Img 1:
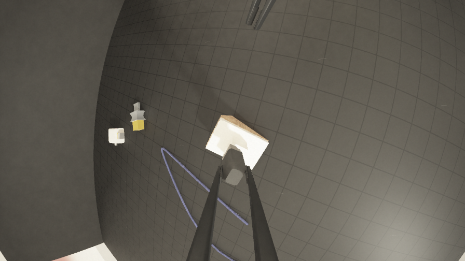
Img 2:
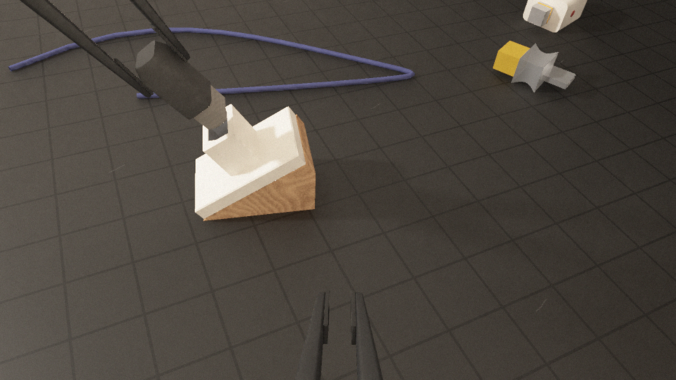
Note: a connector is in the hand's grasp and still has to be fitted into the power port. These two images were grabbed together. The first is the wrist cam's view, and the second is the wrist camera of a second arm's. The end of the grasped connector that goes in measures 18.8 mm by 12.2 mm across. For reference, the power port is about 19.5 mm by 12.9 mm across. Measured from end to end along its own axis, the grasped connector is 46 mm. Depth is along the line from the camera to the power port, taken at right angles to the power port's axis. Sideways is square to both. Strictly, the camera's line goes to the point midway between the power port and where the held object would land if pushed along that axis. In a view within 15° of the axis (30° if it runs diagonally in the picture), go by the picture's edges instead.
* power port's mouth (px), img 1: [234, 155]
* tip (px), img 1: [231, 153]
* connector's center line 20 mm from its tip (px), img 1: [232, 162]
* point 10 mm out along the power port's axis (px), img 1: [234, 159]
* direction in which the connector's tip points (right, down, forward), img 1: [-0.07, -0.32, 0.94]
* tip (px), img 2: [217, 115]
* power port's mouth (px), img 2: [217, 127]
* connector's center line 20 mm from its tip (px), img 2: [187, 90]
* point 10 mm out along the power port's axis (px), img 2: [205, 115]
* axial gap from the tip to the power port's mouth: 9 mm
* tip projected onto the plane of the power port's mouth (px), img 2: [228, 127]
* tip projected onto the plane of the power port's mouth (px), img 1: [231, 149]
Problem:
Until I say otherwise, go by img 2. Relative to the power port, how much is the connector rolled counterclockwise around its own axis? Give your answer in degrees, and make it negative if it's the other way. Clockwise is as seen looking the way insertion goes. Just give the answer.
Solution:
0.3
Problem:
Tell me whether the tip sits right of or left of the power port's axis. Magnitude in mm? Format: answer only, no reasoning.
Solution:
4 mm right
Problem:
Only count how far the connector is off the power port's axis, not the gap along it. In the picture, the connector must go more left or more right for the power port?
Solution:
More left
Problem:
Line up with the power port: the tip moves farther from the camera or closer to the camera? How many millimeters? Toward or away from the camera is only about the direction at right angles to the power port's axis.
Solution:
8 mm farther
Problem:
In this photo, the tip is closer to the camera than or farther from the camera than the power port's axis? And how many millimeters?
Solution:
8 mm closer
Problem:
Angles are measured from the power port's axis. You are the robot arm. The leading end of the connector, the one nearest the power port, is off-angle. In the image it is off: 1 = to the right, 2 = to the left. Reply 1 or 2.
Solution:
1
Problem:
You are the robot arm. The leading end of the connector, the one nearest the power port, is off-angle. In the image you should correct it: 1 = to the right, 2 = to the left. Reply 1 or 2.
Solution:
2
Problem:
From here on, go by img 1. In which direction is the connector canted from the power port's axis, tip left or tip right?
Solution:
left
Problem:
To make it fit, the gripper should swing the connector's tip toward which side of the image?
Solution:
Right
